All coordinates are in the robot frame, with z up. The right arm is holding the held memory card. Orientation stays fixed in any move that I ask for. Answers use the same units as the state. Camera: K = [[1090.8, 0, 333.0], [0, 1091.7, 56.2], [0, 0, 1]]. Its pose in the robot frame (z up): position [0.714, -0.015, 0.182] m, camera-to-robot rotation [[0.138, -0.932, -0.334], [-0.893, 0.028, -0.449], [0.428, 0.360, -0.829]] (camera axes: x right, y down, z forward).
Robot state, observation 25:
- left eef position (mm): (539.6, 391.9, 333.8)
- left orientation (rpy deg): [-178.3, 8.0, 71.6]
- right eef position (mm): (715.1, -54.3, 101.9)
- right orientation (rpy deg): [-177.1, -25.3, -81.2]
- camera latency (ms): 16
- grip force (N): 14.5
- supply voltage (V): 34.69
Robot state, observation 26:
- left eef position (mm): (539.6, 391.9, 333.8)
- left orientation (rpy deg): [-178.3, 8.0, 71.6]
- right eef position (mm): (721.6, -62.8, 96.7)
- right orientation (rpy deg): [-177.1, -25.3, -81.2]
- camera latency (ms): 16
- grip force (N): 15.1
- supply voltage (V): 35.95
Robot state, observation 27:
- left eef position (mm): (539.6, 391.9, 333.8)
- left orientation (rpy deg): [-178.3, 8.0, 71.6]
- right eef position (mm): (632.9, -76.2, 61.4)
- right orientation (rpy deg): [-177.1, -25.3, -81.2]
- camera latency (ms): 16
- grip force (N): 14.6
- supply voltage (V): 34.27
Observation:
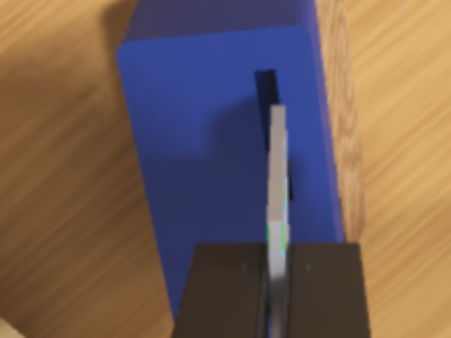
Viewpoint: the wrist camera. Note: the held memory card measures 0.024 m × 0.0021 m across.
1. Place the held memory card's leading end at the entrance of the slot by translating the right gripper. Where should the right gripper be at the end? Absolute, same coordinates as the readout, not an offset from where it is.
(635.7, -77.4, 55.1)
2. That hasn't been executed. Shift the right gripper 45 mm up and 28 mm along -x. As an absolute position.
(604.9, -76.2, 106.4)
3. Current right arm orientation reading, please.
[-177.1, -25.3, -81.2]
